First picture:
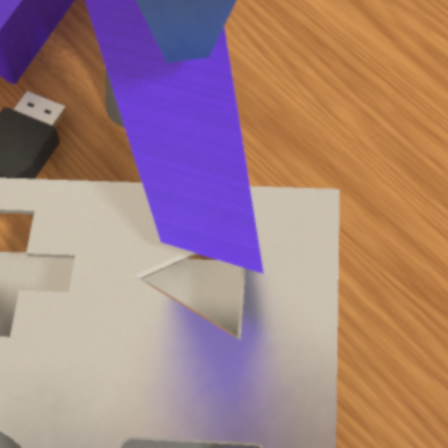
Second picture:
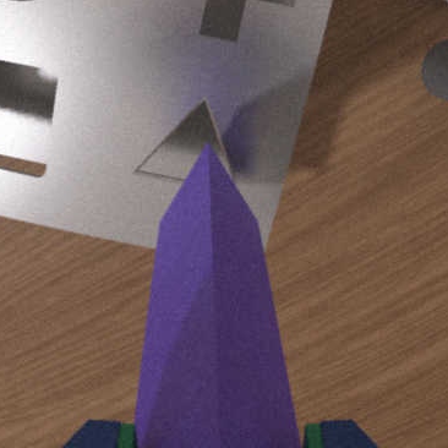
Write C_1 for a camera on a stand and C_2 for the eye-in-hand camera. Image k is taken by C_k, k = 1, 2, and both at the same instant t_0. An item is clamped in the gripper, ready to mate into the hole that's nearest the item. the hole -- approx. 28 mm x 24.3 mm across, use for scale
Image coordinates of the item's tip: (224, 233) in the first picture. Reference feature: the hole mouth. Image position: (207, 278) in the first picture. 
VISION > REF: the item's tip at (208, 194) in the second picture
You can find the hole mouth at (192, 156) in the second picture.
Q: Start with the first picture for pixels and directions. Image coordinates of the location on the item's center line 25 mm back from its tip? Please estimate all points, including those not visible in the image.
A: (211, 175)
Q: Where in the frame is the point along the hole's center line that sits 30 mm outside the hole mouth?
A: (198, 215)
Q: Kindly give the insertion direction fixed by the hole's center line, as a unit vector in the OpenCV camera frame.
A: [0.05, 0.55, 0.83]
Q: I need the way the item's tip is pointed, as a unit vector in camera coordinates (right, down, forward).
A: [0.10, 0.56, 0.82]
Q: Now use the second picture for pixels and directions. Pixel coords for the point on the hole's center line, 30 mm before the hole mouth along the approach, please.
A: (188, 207)
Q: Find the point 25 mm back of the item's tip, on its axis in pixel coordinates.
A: (209, 239)
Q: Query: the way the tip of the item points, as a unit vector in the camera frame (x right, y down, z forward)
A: [-0.03, -0.25, 0.97]
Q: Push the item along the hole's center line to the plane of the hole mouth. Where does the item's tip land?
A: (208, 173)
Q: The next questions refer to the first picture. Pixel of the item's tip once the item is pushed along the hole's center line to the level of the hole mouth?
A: (226, 259)
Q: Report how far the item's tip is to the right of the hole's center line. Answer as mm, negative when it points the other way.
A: 5
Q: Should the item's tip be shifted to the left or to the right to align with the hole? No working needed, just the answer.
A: Left
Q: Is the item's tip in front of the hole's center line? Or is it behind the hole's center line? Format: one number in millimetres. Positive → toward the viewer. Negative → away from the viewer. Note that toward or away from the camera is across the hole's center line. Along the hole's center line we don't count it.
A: -5
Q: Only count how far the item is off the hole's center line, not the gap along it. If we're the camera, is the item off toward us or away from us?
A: away from us
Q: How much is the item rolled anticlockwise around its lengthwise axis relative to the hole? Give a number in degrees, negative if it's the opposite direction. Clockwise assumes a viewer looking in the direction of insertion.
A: 12
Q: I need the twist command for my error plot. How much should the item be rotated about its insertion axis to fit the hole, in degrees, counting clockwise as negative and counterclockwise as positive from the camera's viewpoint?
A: -12°
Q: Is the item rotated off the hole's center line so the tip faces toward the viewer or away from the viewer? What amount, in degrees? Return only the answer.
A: Toward, 1 degree
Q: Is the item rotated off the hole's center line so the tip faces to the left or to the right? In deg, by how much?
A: Right, 3 degrees
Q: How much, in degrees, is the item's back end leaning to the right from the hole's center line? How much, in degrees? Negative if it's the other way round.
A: -3
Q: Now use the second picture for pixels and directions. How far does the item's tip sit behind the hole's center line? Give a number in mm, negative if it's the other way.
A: 5
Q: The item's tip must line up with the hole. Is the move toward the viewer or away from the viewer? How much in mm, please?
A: Toward, 5 mm
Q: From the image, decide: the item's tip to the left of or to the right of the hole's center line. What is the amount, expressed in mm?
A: Right, 5 mm
